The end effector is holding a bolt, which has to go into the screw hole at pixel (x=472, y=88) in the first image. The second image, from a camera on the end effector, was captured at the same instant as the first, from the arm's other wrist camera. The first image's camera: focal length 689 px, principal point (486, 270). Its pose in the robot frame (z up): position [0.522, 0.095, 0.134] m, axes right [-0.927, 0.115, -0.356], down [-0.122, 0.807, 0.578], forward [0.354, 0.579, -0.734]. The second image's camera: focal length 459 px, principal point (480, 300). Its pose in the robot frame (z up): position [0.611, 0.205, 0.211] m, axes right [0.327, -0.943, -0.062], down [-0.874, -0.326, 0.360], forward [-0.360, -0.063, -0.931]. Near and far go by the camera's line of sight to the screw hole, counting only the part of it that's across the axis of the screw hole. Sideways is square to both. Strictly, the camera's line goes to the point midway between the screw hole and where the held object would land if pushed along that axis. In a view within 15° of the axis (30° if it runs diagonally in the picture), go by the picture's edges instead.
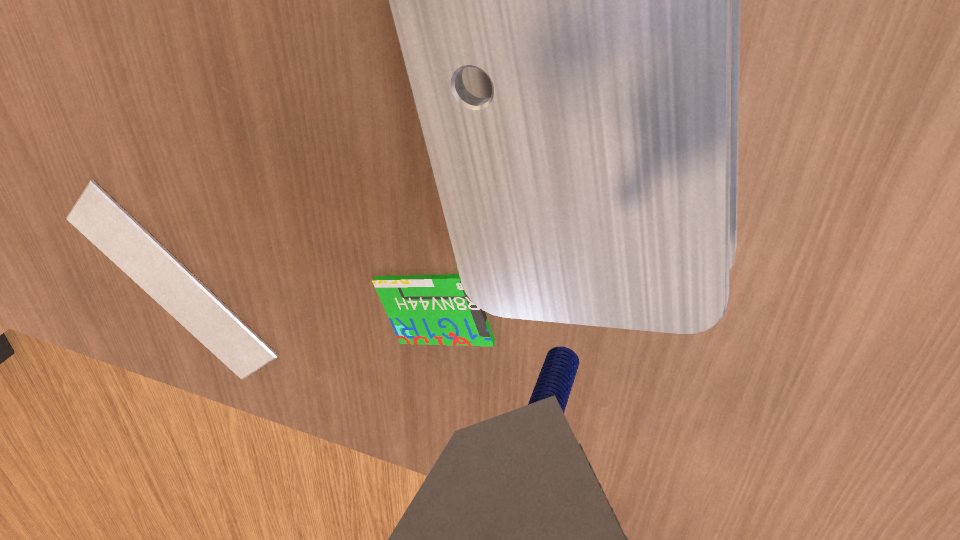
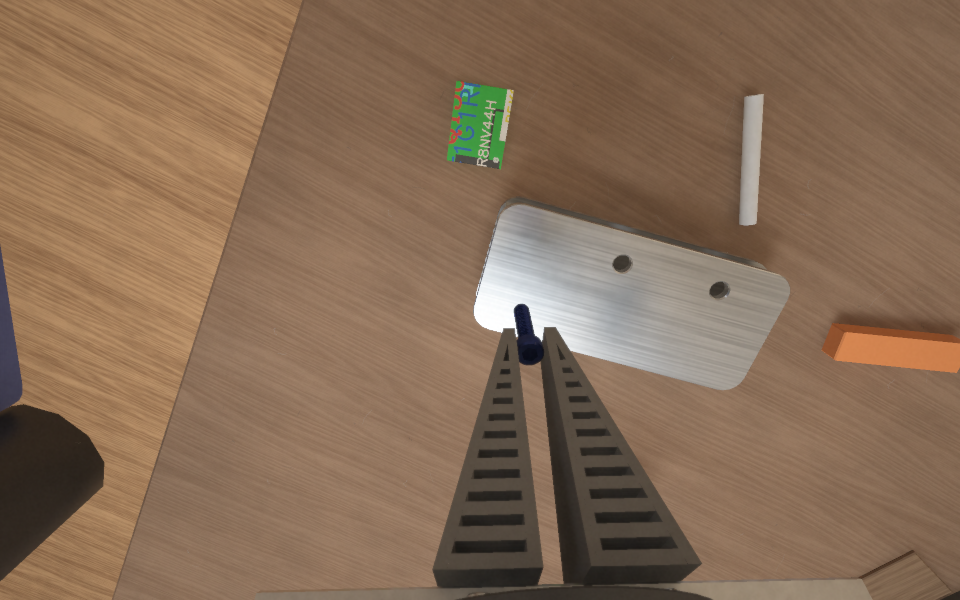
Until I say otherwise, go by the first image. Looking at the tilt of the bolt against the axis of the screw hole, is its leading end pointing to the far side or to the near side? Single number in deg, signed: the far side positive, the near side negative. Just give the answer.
7.3
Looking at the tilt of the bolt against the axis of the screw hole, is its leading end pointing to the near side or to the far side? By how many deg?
Far side, 7.3 deg
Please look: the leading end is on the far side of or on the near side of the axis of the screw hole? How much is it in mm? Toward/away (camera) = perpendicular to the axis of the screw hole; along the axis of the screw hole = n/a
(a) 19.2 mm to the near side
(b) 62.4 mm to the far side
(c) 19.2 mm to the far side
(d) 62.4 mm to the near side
c
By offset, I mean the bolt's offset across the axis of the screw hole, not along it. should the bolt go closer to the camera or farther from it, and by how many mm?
closer to the camera, 19.2 mm
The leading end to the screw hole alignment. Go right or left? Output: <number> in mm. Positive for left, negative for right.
39.5
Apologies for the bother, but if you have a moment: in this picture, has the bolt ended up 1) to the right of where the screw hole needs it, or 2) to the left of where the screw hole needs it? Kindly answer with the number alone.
1
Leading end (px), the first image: (563, 359)
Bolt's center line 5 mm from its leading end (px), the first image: (556, 377)
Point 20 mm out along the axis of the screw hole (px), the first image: (426, 134)
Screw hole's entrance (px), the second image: (622, 264)
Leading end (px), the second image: (521, 310)
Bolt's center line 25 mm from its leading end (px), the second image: (528, 346)
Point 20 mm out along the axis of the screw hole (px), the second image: (634, 279)
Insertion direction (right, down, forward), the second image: [0.06, -0.36, 0.93]
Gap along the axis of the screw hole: 28.5 mm
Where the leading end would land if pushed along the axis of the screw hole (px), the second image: (519, 285)
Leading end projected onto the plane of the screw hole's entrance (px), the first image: (601, 265)
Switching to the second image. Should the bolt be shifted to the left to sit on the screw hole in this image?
No
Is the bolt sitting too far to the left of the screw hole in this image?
Yes
